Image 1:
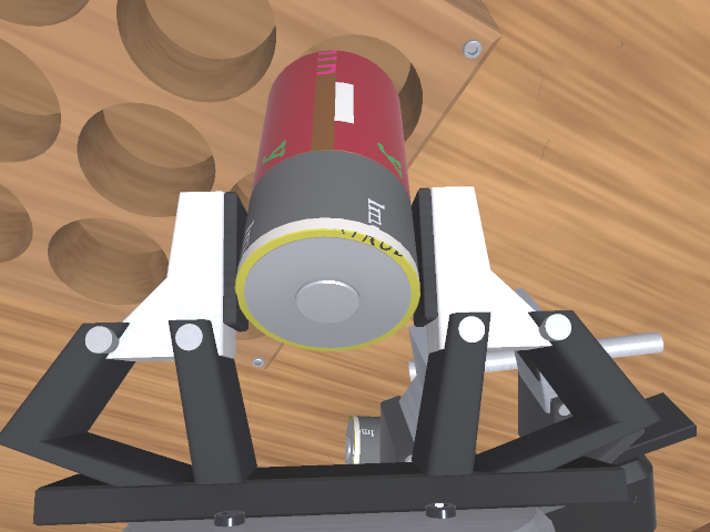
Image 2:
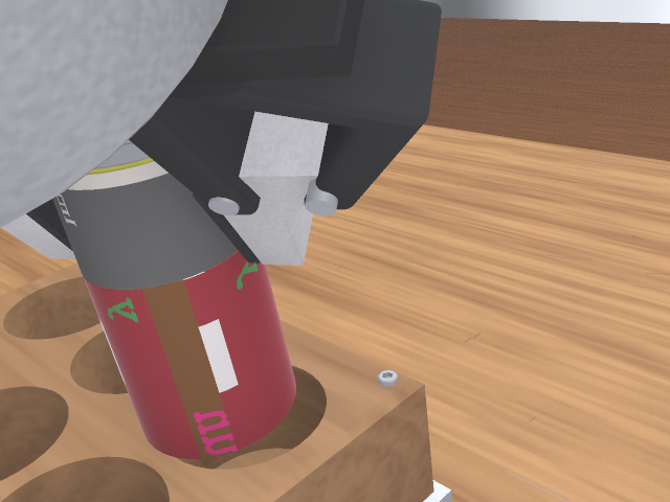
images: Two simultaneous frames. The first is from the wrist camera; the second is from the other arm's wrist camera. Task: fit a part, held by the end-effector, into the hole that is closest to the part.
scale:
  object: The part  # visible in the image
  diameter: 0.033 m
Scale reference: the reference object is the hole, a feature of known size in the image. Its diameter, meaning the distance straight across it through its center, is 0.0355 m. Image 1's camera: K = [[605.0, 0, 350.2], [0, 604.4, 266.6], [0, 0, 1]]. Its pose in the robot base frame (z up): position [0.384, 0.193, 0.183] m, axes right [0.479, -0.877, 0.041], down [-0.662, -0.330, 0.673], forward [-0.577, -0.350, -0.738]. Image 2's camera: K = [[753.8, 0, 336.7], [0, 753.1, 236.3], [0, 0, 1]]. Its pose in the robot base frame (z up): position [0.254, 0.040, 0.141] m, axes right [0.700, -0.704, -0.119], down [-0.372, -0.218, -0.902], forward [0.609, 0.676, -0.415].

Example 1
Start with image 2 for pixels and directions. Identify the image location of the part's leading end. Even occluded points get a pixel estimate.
(220, 403)
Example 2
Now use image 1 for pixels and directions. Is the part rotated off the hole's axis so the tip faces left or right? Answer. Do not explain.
Right
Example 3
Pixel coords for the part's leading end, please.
(333, 112)
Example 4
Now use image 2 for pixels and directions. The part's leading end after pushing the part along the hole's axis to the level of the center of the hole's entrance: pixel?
(222, 411)
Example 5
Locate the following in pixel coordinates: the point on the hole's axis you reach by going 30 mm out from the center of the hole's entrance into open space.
(217, 286)
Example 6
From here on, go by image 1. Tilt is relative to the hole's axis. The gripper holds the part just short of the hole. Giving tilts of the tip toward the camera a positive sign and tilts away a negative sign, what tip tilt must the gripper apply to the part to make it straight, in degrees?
-3.6°
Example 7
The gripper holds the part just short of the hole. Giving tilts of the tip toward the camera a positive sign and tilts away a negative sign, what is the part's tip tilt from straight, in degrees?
+3.6°
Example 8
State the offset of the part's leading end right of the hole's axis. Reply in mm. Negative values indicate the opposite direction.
-4.7
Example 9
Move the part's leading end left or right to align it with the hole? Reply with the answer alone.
Right
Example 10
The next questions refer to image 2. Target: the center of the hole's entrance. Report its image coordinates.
(243, 410)
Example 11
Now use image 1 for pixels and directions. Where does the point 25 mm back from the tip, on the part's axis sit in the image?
(331, 174)
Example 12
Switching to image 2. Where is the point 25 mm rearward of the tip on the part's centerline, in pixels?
(188, 304)
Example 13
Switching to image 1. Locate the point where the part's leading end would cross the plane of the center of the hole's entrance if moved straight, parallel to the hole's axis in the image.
(333, 108)
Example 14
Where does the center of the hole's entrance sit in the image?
(352, 105)
